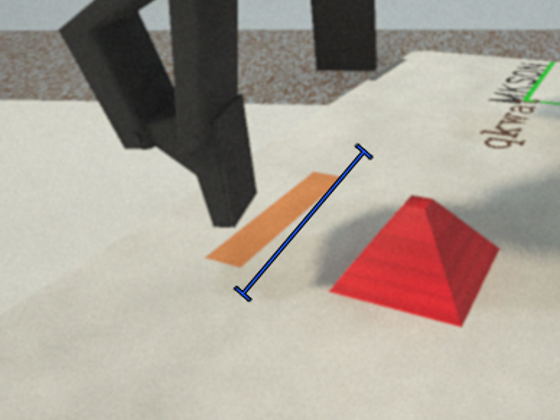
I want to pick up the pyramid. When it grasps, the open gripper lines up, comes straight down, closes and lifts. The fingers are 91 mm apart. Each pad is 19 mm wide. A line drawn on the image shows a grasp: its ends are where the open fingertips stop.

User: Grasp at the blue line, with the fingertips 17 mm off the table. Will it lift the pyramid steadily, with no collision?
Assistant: No
